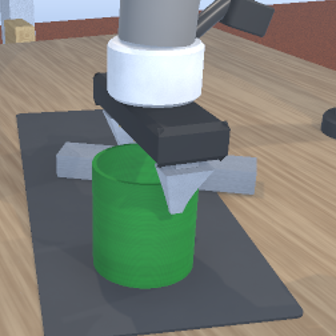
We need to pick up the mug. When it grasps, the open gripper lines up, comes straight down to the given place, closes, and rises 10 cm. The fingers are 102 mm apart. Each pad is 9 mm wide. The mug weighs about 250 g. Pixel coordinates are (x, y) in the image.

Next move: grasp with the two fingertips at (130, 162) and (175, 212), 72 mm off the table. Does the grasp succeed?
Yes
